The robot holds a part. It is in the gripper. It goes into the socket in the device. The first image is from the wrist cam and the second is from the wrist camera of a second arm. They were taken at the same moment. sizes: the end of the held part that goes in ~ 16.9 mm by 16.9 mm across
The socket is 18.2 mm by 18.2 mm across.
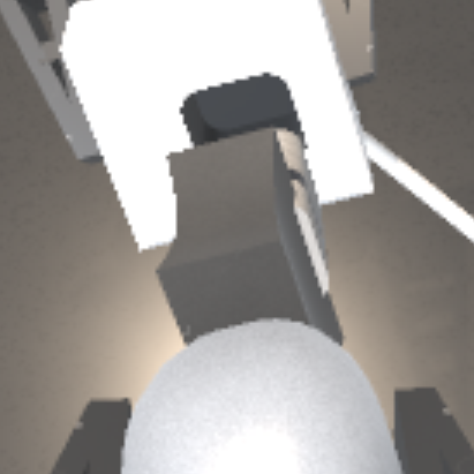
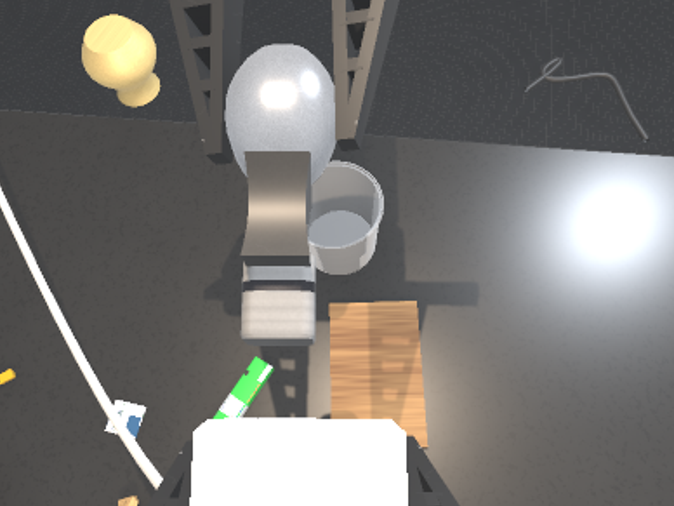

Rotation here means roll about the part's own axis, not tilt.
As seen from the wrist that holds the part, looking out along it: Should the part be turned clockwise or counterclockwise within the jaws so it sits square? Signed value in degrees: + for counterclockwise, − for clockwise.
-14.5
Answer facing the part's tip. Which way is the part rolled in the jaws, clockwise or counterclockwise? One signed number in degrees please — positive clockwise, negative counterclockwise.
14.5
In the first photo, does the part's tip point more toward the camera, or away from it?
away
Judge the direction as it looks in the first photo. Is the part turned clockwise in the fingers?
no
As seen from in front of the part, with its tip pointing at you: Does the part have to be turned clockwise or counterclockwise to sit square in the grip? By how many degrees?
counterclockwise, 14.5 degrees
